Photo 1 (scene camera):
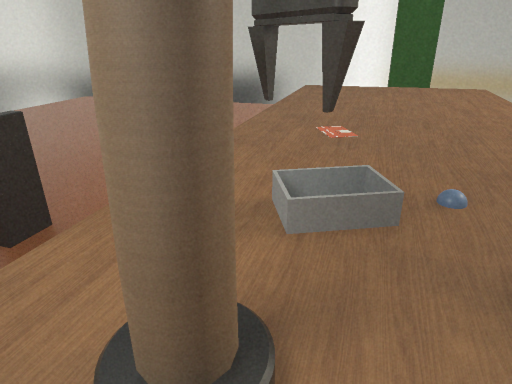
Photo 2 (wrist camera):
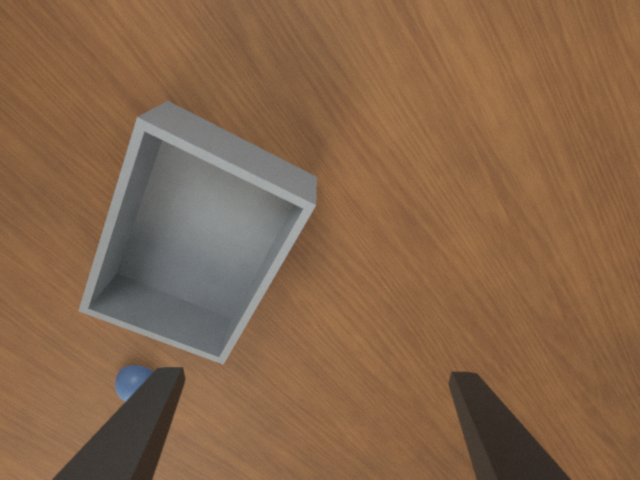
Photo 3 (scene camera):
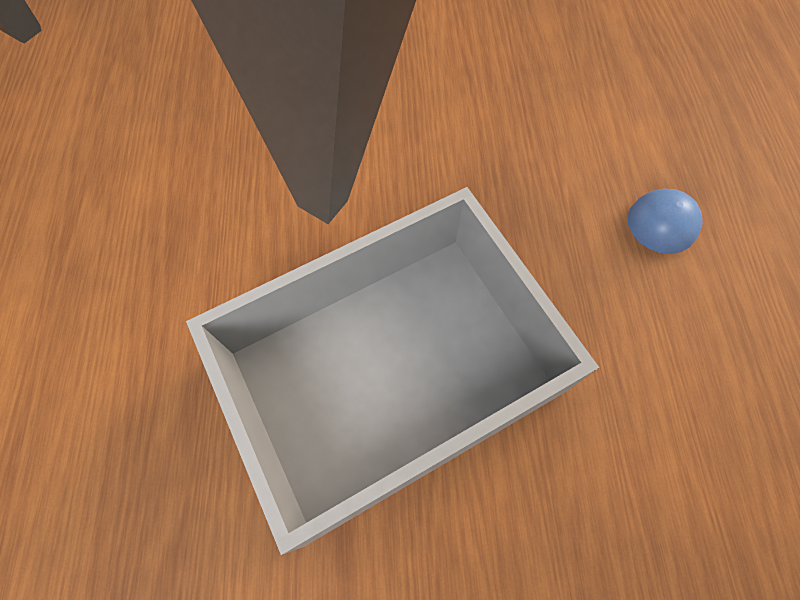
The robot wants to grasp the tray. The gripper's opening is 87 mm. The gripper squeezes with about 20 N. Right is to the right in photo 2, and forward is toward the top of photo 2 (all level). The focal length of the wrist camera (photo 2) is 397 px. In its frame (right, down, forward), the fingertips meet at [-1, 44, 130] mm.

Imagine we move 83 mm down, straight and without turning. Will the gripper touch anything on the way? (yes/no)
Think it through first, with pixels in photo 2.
Path of the gripper's tip: [317, 375] to [319, 247]
Height above the table: 100 mm to 17 mm
Nothing is in the way.
Answer: no

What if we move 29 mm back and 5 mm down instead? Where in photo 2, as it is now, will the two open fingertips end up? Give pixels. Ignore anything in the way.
[202, 417] and [434, 421]

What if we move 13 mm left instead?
[145, 372] and [410, 377]
